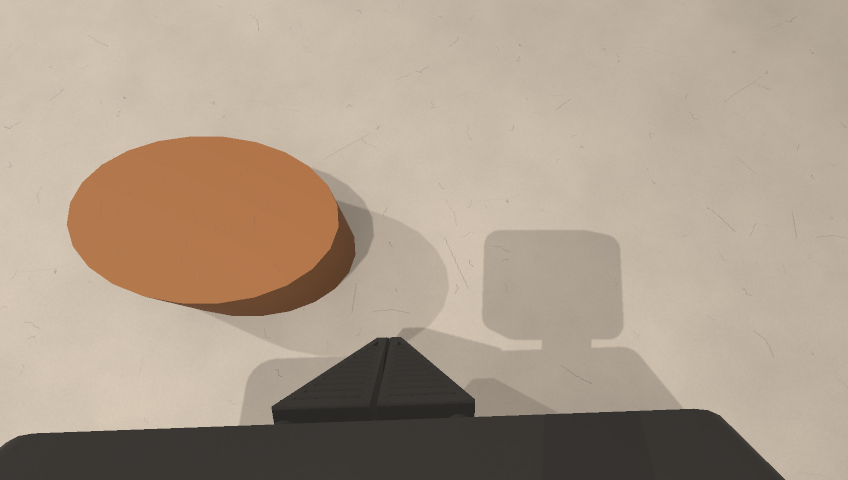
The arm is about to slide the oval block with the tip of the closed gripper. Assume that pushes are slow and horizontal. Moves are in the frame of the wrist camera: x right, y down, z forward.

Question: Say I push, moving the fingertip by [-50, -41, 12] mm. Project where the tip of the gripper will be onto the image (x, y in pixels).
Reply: [252, 228]

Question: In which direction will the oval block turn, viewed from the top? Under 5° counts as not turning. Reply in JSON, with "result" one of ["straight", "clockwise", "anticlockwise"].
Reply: {"result": "anticlockwise"}

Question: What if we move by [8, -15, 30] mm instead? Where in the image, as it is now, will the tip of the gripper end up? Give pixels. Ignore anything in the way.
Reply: [416, 293]

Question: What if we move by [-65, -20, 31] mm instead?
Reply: [233, 281]

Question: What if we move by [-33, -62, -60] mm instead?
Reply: [179, 98]

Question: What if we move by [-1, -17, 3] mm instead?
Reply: [387, 300]

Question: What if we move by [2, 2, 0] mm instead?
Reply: [395, 359]

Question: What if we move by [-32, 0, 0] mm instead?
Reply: [290, 353]
